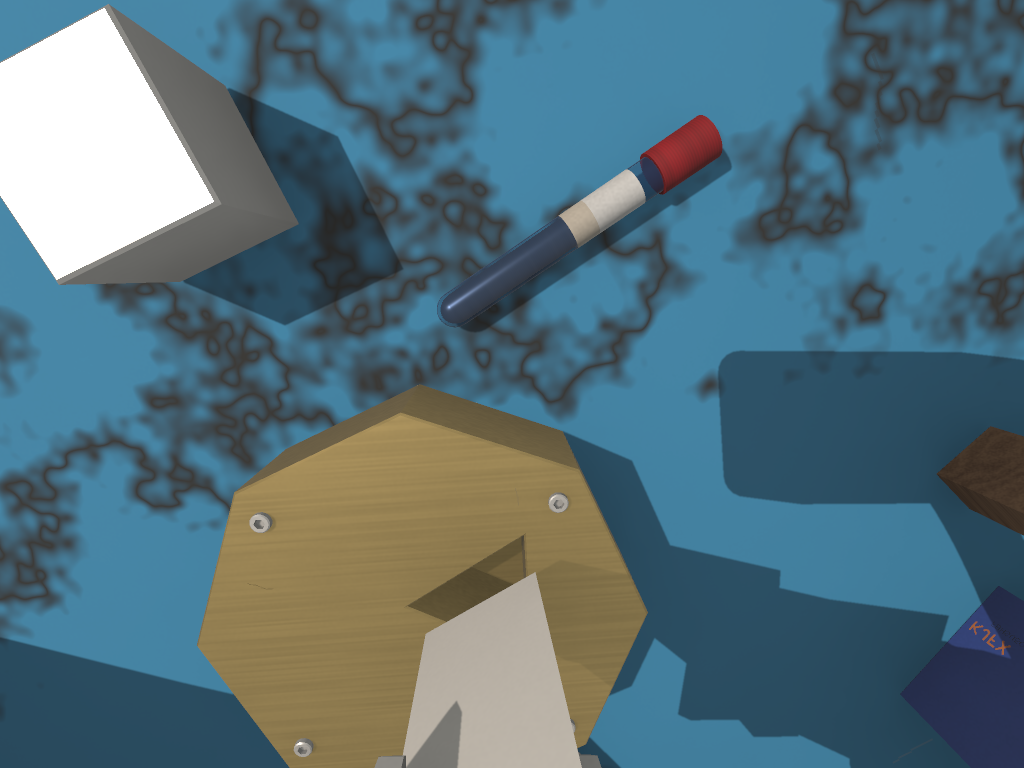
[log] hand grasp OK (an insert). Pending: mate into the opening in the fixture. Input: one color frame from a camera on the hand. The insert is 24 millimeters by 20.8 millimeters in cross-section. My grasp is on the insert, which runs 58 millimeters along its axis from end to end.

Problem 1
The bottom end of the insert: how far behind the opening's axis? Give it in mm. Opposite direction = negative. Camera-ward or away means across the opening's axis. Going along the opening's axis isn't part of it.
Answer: -0.8
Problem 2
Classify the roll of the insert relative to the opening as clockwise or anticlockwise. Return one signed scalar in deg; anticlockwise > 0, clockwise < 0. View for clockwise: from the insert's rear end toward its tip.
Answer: -4.7
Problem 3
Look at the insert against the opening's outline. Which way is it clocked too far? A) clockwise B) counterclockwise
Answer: A
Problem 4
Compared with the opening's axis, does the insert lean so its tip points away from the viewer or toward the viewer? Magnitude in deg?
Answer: away, 8.0°
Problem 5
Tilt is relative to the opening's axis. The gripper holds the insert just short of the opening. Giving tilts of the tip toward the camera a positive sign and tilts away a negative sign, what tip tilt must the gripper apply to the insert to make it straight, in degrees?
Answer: +8.0°
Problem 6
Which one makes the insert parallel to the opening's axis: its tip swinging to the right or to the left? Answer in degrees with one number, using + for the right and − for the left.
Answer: 1.6
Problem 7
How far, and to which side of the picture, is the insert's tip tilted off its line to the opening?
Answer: 1.6° to the left
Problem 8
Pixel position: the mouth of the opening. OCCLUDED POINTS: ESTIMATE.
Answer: (487, 601)
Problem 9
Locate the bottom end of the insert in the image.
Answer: (498, 632)
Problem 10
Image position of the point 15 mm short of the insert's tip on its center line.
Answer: (501, 688)
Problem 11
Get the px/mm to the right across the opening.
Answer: 4.7
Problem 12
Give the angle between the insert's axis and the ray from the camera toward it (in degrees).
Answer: 32.4°
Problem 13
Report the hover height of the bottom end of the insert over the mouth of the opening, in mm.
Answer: 10.0 mm
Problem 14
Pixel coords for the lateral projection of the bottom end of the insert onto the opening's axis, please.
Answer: (486, 635)
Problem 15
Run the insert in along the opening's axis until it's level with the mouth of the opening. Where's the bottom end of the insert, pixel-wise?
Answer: (497, 598)
